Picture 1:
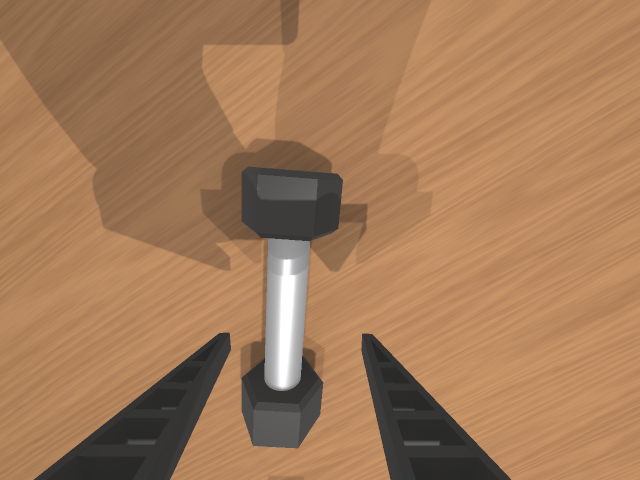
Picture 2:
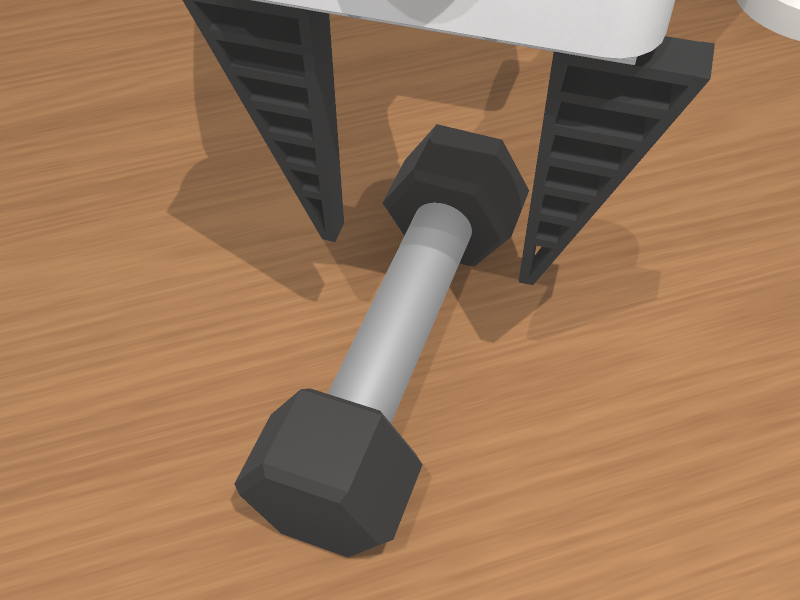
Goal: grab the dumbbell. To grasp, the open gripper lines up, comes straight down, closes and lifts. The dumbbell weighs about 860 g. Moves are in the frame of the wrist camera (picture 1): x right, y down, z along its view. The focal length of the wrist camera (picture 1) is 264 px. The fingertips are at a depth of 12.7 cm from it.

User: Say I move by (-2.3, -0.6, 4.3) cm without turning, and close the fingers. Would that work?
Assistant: Yes.

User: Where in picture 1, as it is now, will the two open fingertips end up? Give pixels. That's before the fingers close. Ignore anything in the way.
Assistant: (217, 306) and (315, 307)

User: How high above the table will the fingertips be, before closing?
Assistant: 1.7 cm
